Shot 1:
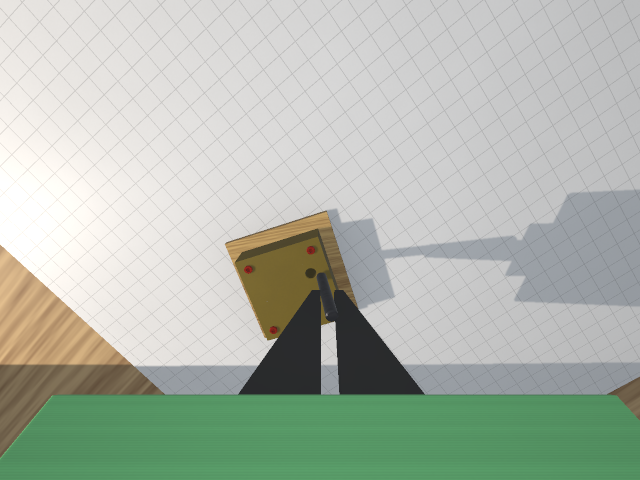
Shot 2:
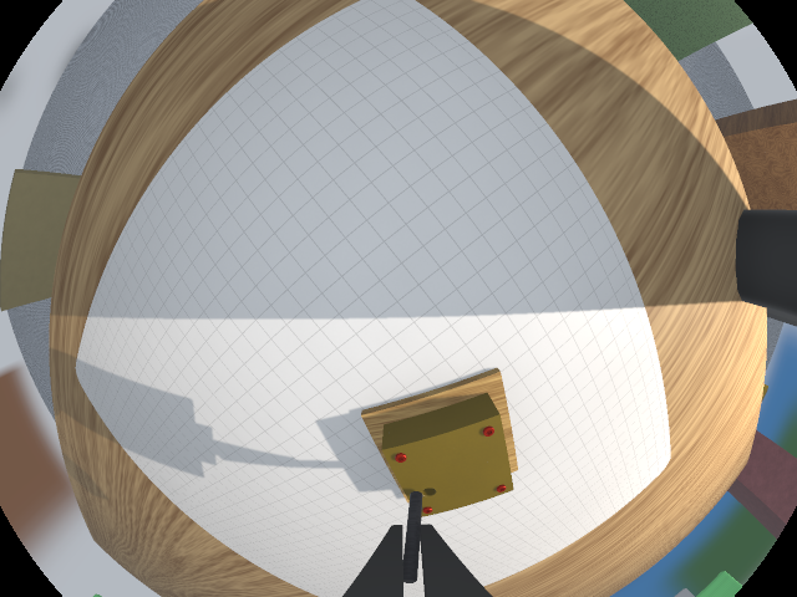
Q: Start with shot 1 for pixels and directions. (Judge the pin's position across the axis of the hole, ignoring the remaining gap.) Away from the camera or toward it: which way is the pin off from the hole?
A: away
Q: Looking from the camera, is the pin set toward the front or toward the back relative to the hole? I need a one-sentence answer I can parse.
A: It is set toward the back.
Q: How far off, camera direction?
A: 0.9 mm too far from the camera.
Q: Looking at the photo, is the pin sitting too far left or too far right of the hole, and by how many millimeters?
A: Too far right, 5.3 mm
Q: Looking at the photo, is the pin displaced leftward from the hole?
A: No
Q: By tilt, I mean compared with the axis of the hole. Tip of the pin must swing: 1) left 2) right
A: 2
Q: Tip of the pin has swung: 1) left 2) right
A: 1
